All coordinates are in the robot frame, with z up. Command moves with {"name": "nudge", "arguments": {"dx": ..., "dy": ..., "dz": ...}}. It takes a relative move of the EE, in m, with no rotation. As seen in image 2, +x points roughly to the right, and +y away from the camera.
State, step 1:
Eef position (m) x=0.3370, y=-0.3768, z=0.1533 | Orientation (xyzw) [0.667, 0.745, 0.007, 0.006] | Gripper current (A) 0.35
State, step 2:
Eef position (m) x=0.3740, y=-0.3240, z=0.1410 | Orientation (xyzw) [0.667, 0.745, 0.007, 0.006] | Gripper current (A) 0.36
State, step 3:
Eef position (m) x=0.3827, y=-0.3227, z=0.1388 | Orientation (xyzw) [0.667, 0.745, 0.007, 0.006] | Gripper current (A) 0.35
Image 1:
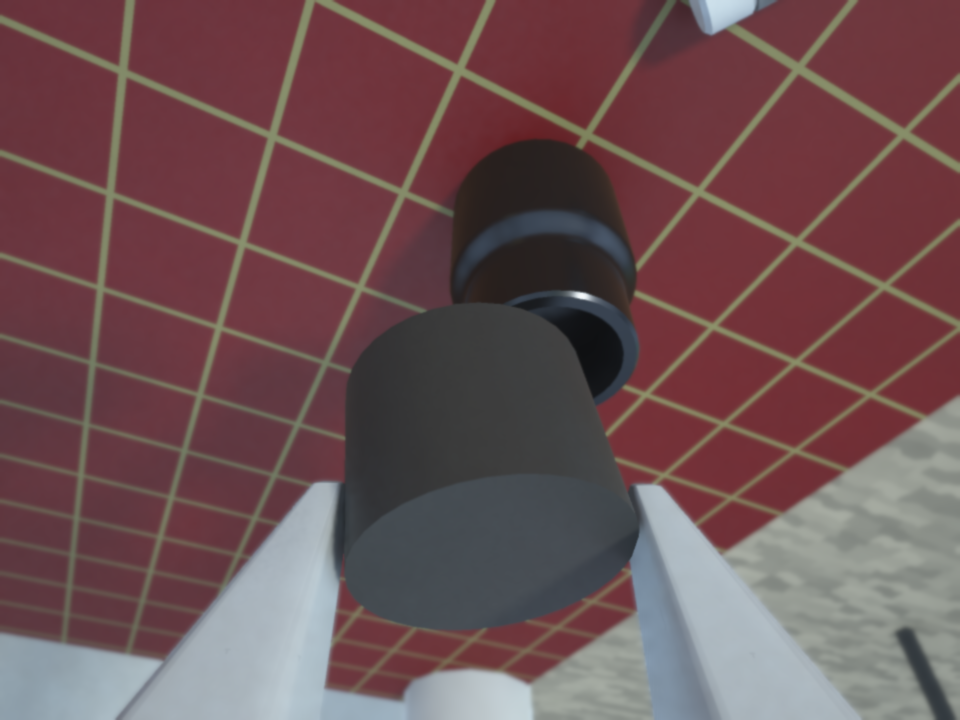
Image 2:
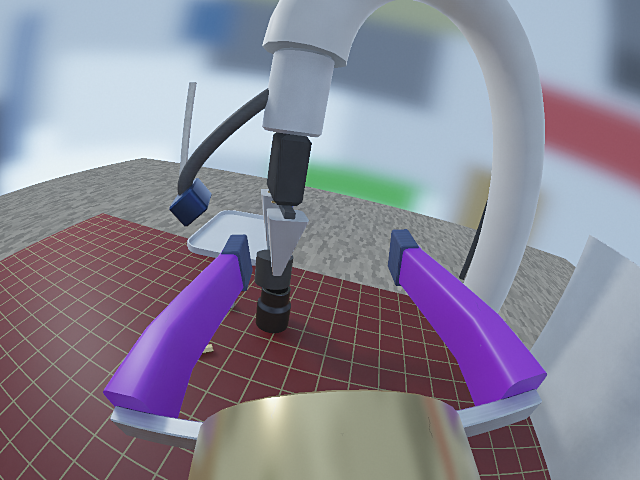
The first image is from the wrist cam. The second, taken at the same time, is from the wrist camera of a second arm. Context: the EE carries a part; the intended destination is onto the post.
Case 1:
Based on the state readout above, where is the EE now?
x=0.3827, y=-0.3227, z=0.1388
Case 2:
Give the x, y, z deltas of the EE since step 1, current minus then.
x=0.0457, y=0.0541, z=-0.0145
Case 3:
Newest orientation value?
[0.667, 0.745, 0.007, 0.006]
